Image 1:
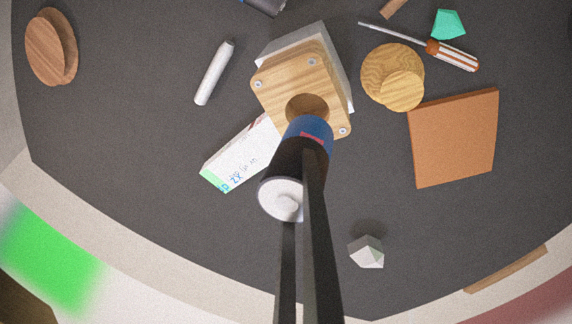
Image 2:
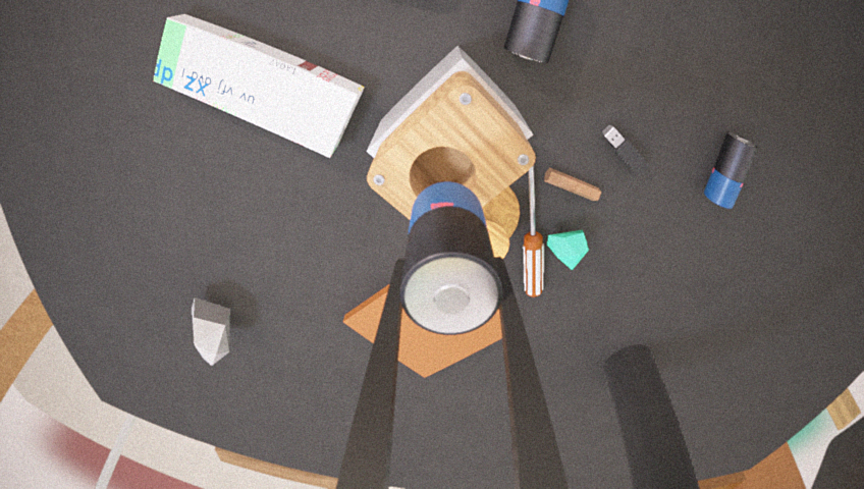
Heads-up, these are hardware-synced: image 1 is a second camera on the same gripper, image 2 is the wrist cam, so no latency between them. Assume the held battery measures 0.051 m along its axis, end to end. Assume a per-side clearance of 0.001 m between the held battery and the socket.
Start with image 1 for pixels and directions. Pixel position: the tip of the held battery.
(310, 135)
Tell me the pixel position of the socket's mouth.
(307, 113)
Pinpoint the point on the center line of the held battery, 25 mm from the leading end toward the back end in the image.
(300, 163)
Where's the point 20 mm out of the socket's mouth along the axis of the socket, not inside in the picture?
(304, 131)
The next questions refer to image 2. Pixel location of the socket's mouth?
(442, 177)
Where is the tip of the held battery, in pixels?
(447, 215)
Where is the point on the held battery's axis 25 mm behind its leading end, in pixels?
(448, 249)
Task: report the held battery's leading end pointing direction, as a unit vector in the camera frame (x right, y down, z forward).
[0.01, -0.48, 0.88]
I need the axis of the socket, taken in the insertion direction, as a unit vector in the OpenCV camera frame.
[0.03, -0.58, 0.81]
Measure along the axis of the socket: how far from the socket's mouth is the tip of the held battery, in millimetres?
25 mm
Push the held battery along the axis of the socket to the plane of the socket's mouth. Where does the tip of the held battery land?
(446, 184)
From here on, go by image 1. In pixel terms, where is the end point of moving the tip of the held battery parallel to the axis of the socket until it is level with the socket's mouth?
(312, 112)
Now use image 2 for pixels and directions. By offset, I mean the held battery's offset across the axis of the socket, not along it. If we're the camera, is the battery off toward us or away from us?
away from us
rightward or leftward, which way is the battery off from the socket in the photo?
rightward
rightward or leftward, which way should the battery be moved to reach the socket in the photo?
leftward
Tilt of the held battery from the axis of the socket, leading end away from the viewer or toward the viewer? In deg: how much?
7° away
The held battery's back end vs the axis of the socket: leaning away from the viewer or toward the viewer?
Toward
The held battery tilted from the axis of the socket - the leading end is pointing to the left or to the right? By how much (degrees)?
1° left
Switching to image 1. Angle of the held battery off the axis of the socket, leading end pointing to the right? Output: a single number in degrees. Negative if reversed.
6
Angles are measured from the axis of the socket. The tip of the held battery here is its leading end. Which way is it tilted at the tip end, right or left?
right
